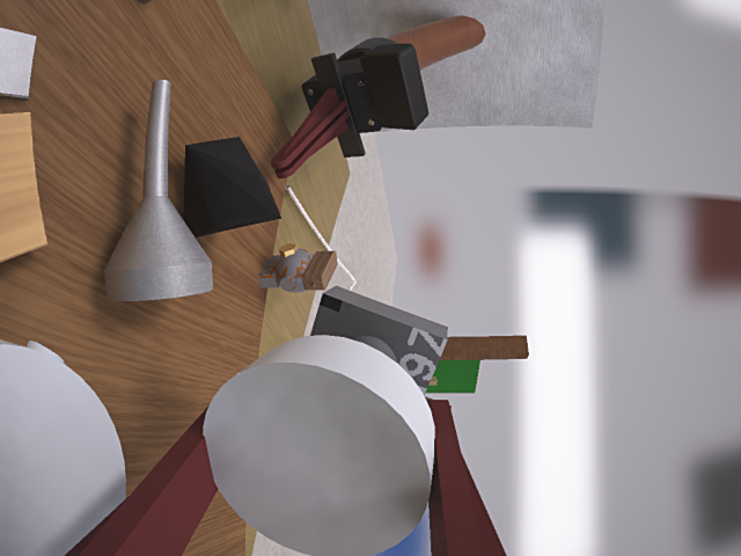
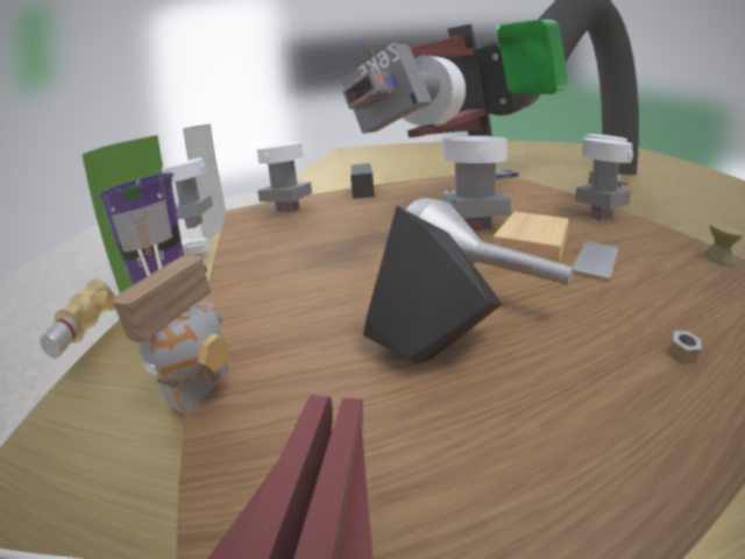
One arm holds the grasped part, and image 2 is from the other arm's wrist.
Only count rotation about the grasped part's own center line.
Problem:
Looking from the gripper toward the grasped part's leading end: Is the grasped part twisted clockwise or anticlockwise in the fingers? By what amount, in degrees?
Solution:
17 degrees clockwise
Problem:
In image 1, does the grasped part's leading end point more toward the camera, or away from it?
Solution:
Away
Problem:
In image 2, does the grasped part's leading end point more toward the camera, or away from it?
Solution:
Toward
